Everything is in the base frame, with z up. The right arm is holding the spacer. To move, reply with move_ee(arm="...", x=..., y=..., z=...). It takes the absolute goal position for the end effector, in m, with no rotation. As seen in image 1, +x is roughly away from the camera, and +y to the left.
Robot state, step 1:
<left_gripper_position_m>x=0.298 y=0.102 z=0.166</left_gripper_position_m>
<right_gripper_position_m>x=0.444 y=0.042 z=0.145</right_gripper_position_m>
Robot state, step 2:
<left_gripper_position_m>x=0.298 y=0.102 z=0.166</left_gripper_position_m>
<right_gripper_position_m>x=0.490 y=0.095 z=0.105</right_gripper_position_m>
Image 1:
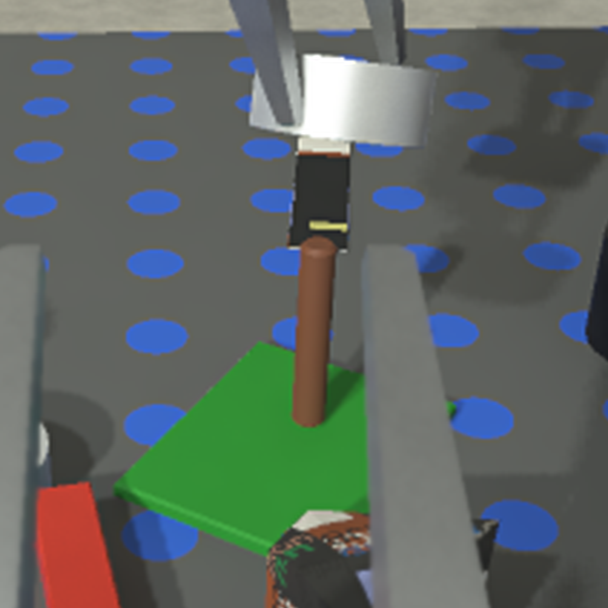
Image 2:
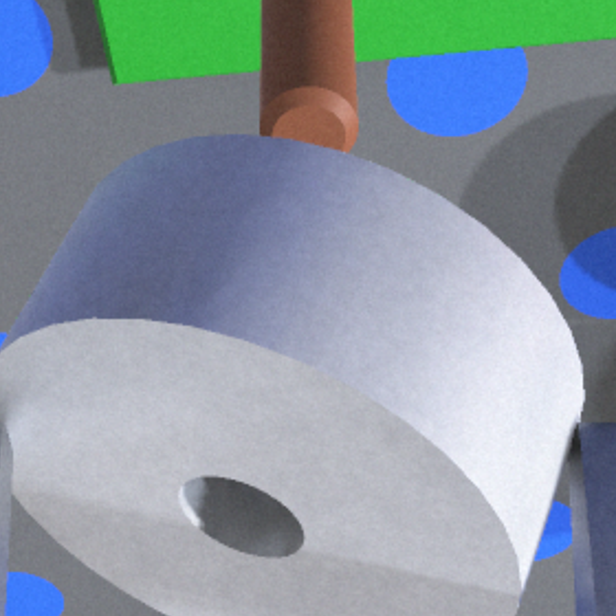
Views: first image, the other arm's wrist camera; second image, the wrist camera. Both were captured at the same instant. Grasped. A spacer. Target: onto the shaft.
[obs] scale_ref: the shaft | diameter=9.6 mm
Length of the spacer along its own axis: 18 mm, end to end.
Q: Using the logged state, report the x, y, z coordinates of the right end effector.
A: x=0.490 y=0.095 z=0.105
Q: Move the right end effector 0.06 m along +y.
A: move_ee(arm="right", x=0.490, y=0.155, z=0.105)
